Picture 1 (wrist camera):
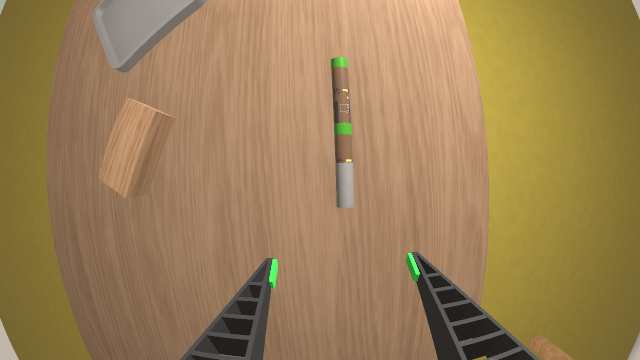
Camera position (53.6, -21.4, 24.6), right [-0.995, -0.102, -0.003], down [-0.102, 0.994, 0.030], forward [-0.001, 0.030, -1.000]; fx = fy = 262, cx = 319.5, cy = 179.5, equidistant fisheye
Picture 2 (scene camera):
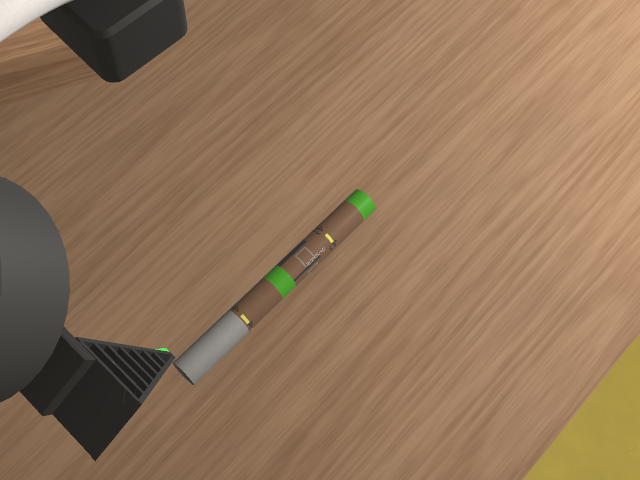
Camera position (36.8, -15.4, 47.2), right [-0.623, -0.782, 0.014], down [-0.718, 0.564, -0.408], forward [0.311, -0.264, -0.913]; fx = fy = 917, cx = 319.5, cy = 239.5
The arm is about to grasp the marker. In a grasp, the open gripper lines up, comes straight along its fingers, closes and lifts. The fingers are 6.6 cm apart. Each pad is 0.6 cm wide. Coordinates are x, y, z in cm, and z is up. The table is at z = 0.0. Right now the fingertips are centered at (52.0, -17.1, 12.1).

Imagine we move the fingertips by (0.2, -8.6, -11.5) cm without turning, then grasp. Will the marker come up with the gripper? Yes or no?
Yes

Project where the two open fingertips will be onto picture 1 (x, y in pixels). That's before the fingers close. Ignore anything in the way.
(305, 128) and (375, 127)
